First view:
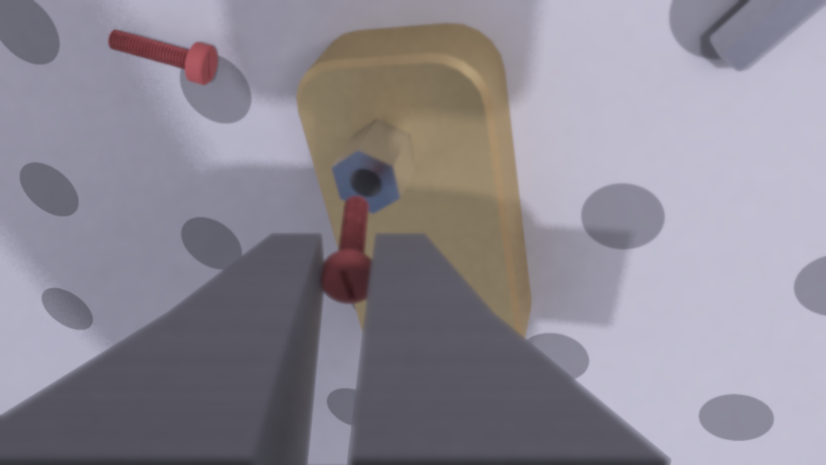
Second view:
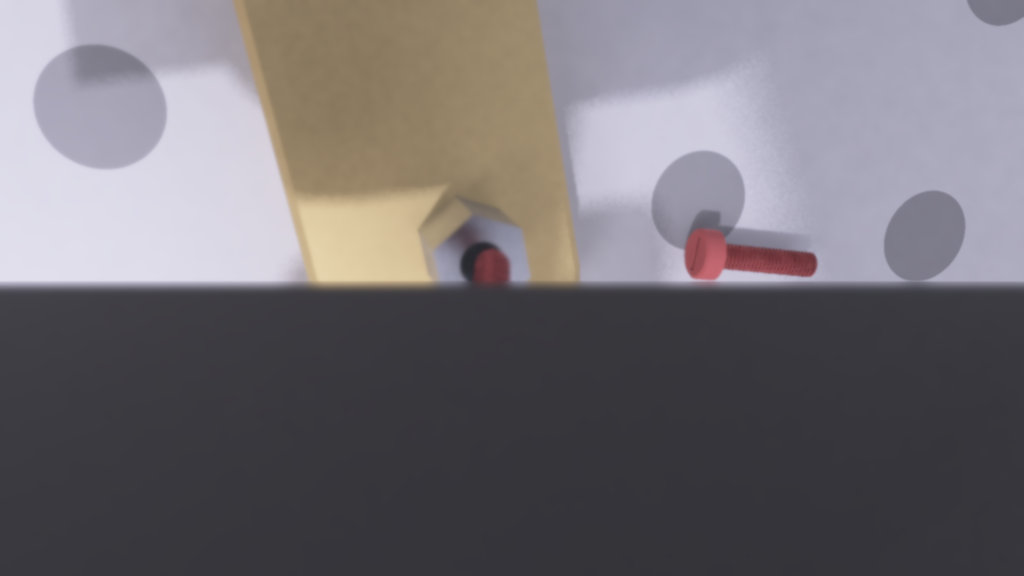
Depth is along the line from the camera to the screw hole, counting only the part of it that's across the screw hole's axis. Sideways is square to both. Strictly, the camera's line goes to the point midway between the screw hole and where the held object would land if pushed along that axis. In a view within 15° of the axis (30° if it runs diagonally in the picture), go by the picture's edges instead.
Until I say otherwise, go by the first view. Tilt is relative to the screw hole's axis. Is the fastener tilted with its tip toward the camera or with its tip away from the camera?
It's tilted 9° with its tip away from the camera.
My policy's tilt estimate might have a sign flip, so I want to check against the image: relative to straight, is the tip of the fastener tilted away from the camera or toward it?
The tip is tilted away from the camera.
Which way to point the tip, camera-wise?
Toward the camera.
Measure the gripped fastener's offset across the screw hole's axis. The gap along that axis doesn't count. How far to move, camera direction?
1 mm toward the camera.
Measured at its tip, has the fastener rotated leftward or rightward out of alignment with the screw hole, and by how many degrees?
Leftward, 12°
